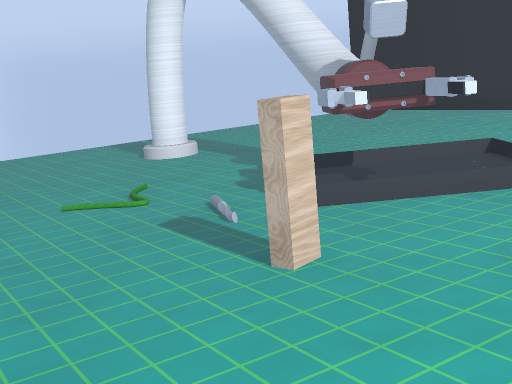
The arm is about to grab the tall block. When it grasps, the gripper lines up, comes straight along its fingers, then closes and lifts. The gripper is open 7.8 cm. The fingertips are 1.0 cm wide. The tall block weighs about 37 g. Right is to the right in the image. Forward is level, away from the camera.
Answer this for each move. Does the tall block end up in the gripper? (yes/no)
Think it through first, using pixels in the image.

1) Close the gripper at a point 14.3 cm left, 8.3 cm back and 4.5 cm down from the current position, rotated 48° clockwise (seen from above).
Open fingertips: (202, 178) and (285, 183)
Their height above the table: 5.3 cm
Way in: a finger hits the tall block at (314, 179).
Answer: no
